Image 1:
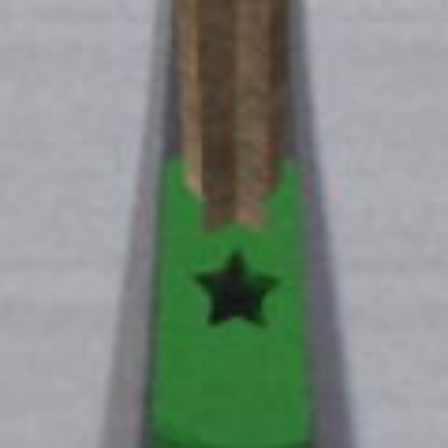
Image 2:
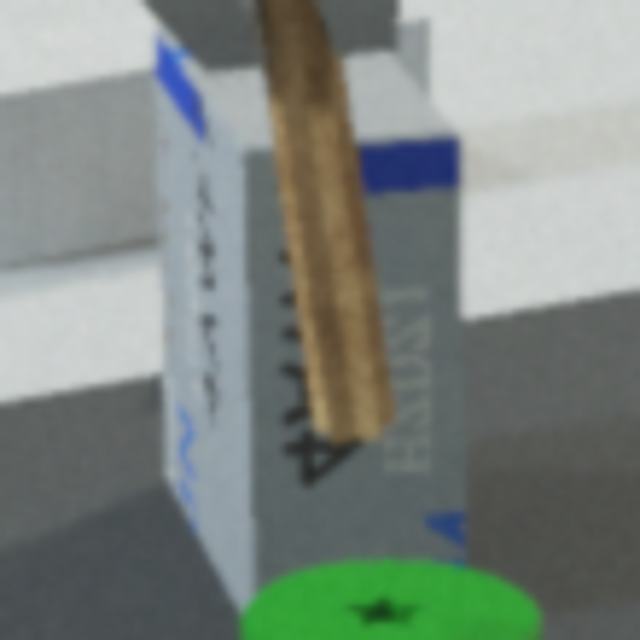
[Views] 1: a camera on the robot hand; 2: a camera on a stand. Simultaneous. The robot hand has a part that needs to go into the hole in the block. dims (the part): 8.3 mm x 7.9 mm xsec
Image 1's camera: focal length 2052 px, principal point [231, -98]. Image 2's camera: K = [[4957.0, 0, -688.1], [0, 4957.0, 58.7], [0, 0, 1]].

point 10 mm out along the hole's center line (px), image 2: [384, 523]
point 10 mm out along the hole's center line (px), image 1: [250, 243]
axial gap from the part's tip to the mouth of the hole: 21.0 mm
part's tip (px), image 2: [356, 429]
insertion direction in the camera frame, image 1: [-0.11, 0.58, 0.81]
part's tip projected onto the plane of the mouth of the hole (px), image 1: [208, 301]
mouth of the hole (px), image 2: [385, 612]
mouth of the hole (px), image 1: [237, 291]
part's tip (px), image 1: [234, 197]
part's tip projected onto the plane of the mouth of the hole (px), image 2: [359, 616]
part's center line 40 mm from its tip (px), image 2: [302, 63]
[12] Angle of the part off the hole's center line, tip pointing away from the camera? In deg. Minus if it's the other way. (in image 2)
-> -1
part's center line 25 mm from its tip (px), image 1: [233, 38]
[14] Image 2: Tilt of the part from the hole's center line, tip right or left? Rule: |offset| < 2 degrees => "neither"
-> right
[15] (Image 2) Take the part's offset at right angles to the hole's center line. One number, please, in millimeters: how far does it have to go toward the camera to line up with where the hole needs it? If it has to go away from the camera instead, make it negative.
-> -1.2 mm
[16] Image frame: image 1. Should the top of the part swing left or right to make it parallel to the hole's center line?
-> right
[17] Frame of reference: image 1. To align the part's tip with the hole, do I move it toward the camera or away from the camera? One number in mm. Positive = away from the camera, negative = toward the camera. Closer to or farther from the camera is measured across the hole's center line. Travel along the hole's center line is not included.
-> 1.8
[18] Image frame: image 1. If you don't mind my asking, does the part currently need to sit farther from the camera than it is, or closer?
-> farther
